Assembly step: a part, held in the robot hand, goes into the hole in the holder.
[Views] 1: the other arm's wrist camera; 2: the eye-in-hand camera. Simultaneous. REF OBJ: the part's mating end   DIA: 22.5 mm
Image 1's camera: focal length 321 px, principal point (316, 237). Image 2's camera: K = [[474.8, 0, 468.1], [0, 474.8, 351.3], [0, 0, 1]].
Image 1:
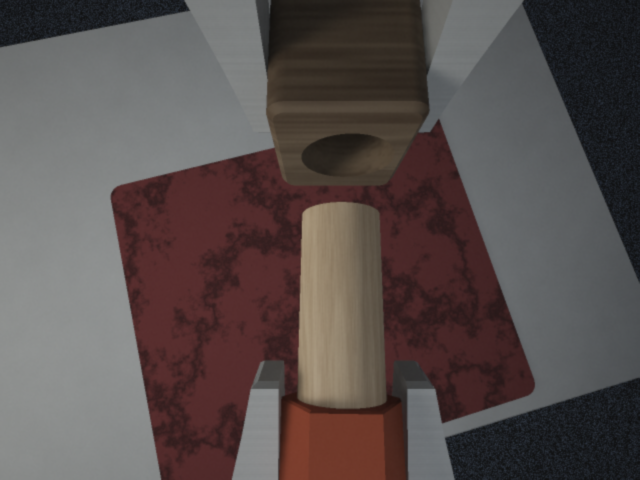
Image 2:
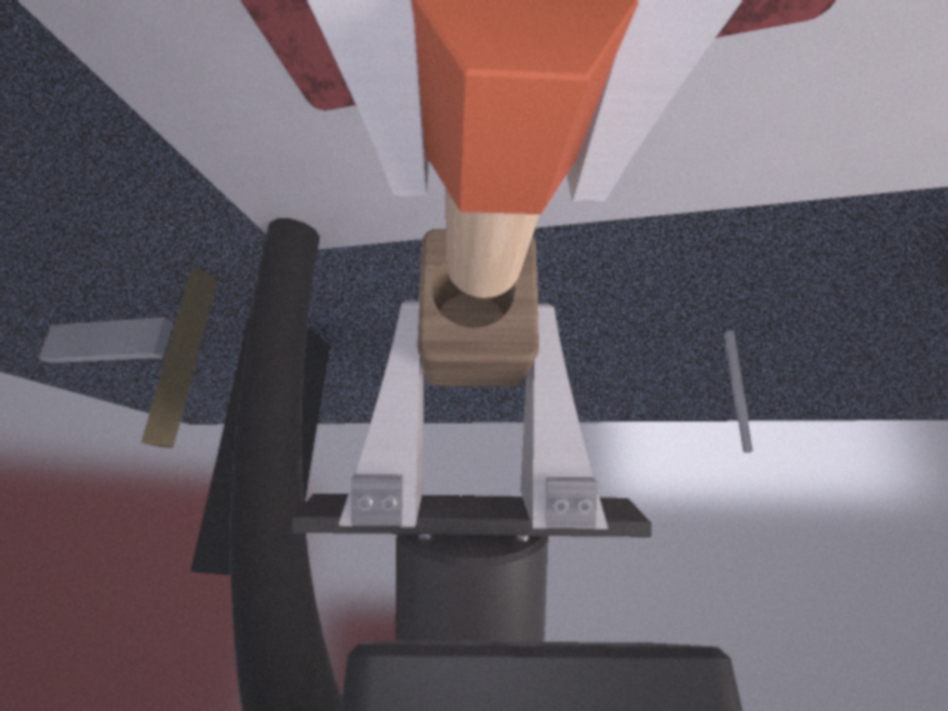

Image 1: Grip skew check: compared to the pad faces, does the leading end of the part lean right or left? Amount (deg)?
right, 0.9°
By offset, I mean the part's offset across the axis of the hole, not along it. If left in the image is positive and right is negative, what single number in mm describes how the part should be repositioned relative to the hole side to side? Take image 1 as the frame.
-2.4 mm
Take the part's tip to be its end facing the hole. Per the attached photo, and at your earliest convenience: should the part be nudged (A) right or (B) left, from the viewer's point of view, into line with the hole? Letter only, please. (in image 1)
A
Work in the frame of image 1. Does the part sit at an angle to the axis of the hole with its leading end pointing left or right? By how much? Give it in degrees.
right, 0.7°
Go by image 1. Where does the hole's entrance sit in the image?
(347, 158)
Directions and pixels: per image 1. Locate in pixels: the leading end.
(340, 216)
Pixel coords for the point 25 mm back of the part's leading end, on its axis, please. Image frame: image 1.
(341, 302)
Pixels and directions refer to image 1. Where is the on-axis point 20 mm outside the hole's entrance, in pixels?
(348, 221)
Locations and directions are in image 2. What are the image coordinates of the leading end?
(483, 262)
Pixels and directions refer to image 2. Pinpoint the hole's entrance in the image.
(473, 288)
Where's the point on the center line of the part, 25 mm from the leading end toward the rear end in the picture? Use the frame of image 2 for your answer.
(490, 217)
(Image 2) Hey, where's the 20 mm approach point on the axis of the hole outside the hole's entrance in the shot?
(475, 259)
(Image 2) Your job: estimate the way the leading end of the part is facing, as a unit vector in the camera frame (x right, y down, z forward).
[-0.04, 0.26, 0.96]
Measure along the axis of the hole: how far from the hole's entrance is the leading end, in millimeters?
18.5 mm
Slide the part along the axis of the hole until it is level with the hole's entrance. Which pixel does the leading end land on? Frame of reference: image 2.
(480, 288)
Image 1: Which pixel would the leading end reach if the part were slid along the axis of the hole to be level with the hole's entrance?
(339, 158)
